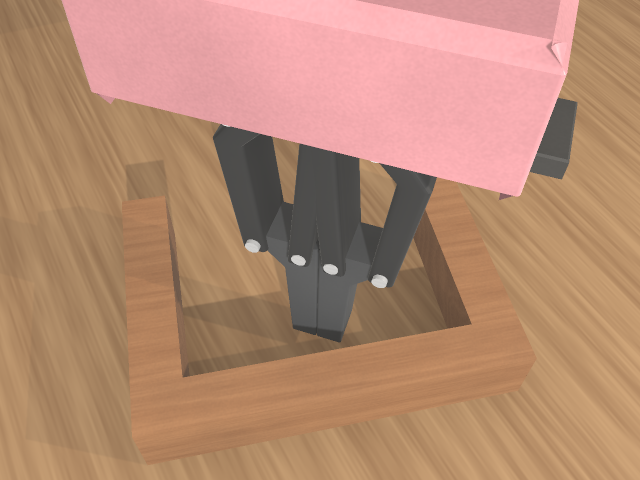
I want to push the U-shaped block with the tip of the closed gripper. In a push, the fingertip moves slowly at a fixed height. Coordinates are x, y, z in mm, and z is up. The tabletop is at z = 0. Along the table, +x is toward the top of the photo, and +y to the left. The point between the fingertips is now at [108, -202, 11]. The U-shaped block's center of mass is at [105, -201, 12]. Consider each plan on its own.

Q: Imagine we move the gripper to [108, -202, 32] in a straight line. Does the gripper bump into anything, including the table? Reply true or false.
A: false

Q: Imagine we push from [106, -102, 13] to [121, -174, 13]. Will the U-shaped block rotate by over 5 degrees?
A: Yes.

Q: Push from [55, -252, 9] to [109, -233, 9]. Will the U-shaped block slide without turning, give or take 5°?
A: No

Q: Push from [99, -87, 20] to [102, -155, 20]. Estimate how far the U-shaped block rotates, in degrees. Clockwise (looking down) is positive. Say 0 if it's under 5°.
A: 0

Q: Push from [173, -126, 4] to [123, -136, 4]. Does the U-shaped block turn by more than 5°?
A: Yes.

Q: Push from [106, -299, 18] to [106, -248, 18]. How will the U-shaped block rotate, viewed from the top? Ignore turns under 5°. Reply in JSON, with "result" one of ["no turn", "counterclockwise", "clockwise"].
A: {"result": "no turn"}

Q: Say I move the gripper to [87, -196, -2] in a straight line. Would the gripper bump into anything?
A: Yes.
